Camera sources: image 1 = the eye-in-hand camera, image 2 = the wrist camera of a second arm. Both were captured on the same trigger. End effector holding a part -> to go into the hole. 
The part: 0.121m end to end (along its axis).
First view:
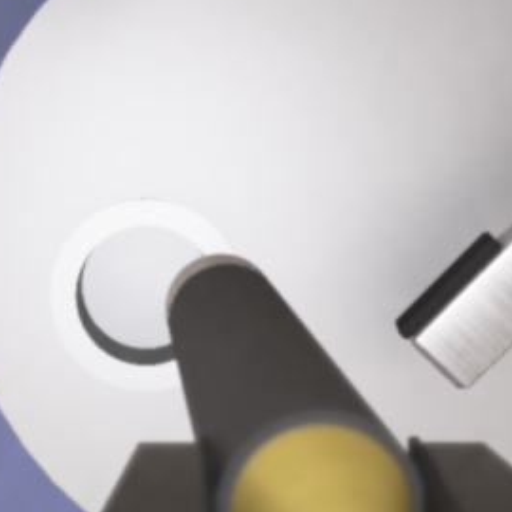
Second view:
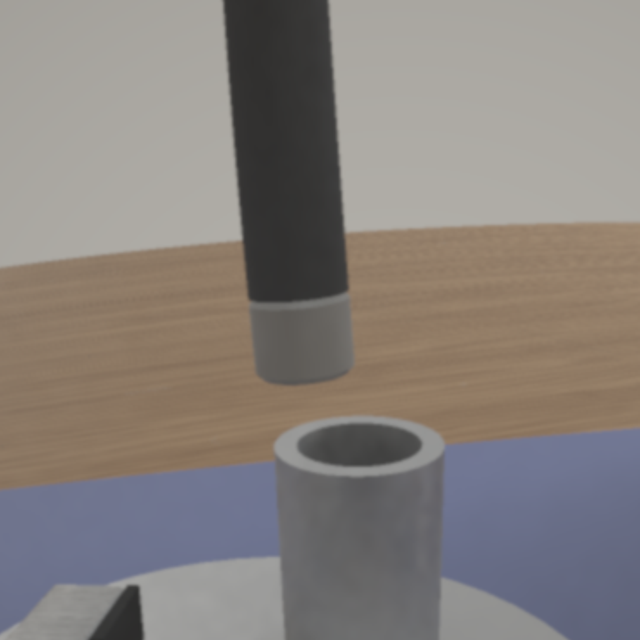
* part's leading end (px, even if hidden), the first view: (220, 307)
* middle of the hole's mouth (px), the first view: (146, 295)
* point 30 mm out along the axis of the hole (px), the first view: (146, 312)
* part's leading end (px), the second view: (305, 374)
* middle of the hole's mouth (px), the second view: (359, 443)
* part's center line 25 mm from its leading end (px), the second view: (291, 204)
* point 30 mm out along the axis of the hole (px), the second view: (357, 254)
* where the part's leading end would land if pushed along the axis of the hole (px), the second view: (308, 457)
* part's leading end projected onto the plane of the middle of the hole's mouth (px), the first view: (215, 300)
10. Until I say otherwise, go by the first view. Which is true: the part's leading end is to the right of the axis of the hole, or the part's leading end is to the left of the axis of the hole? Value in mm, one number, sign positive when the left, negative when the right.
-9.7
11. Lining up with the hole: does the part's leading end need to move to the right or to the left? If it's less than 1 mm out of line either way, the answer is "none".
left
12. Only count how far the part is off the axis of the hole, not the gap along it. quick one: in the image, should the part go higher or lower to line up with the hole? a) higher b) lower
a
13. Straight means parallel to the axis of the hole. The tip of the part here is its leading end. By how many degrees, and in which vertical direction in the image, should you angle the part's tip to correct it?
4° down
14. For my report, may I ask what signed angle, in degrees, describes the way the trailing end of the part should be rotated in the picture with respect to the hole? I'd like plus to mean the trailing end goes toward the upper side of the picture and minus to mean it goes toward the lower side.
+4°
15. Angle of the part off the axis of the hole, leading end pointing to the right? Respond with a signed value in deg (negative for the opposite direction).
-1
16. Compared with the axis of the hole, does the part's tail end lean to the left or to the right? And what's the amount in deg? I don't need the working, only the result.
right, 1°
